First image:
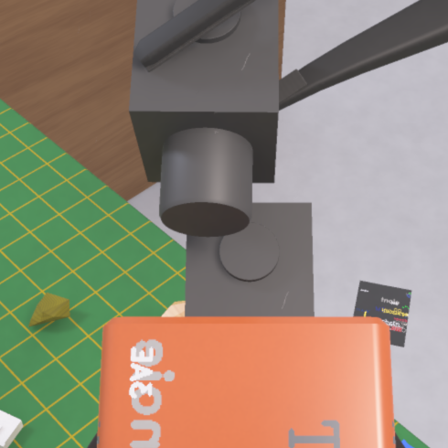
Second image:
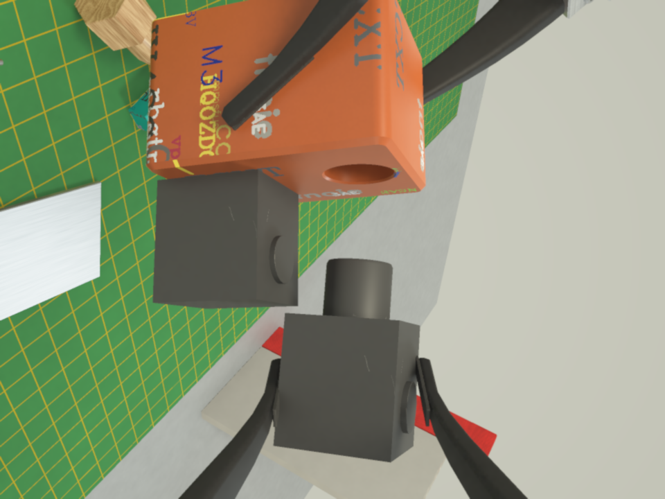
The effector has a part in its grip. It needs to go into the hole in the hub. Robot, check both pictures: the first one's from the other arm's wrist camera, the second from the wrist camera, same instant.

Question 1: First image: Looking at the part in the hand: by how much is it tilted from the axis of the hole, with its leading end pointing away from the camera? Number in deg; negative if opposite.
-4.7
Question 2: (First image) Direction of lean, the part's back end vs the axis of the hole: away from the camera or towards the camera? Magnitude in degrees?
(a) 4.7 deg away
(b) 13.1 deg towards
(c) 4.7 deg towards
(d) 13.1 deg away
a
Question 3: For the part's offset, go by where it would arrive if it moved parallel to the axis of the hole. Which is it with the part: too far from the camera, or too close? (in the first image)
Too far from the camera, 3 mm.
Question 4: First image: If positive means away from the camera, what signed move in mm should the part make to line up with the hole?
-3 mm
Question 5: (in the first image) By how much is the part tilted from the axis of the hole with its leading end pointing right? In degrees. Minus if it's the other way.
-0.9
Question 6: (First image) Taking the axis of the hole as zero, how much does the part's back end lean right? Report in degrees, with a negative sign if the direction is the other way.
0.9
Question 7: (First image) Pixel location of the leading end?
(205, 220)
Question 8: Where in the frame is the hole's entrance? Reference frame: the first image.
(250, 330)
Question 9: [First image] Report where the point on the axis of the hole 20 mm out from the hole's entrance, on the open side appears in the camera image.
(249, 231)
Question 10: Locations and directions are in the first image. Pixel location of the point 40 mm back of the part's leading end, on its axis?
(211, 53)
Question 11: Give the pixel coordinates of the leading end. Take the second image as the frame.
(359, 262)
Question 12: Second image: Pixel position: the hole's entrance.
(359, 174)
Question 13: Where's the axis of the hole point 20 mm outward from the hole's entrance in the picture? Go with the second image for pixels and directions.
(360, 246)
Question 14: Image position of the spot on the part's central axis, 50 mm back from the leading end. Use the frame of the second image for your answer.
(346, 444)
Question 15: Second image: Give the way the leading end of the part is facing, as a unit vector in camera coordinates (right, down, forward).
[0.08, -0.99, 0.14]
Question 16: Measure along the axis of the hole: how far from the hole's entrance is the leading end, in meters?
0.023 m
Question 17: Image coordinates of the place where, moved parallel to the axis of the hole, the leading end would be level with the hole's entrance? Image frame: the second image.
(358, 183)
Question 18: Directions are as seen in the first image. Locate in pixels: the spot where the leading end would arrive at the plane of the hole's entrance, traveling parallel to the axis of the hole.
(203, 333)
